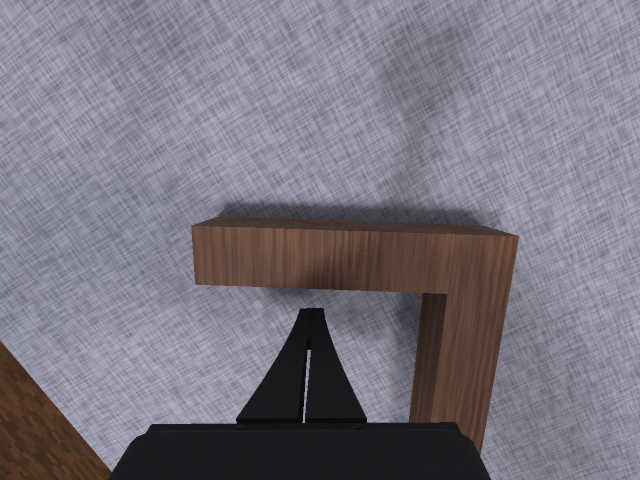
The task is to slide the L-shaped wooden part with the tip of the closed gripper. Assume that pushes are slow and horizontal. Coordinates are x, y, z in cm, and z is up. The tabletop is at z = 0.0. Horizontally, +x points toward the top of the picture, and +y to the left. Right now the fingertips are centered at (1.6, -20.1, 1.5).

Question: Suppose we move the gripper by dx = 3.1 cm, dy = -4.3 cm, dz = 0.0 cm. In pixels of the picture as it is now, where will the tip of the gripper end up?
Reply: (395, 256)

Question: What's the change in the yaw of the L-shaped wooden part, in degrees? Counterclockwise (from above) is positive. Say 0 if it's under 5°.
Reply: -12
